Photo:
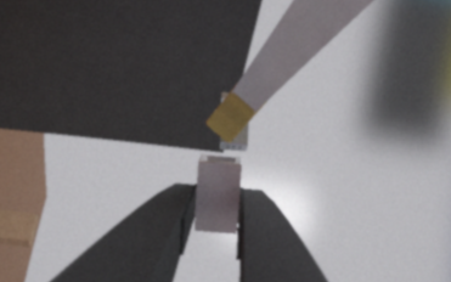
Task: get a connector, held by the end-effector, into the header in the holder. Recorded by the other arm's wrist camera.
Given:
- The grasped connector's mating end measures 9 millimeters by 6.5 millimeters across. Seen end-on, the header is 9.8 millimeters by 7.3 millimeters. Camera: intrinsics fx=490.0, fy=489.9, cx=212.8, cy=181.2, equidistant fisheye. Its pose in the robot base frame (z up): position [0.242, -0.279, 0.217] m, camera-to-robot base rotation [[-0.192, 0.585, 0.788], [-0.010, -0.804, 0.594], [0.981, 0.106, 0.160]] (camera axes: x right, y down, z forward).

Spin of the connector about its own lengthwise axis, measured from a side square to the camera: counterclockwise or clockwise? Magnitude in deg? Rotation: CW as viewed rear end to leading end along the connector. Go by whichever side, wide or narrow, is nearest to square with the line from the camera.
Counterclockwise, 2°
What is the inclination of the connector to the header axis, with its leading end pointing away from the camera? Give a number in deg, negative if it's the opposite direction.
-31
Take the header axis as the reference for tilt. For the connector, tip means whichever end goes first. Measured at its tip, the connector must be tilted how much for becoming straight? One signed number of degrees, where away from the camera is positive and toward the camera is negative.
+31°
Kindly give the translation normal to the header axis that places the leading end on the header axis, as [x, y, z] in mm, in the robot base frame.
[0.0, -0.5, -4.0]
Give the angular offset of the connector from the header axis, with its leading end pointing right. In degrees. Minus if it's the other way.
0
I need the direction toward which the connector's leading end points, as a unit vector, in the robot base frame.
[0.36, -0.93, -0.02]
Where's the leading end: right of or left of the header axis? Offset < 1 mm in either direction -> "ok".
Right
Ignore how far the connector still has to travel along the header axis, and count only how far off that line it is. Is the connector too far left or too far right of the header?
right
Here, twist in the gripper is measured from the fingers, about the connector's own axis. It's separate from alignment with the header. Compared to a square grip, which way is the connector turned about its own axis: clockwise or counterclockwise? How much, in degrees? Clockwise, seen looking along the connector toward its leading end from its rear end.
Counterclockwise, 32°
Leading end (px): [233, 147]
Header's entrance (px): [220, 158]
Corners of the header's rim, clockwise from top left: [206, 155], [236, 157], [235, 162], [205, 159]
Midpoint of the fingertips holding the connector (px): [234, 115]
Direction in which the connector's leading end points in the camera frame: [-0.08, 0.96, -0.28]
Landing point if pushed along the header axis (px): [232, 158]
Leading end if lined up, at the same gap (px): [221, 147]
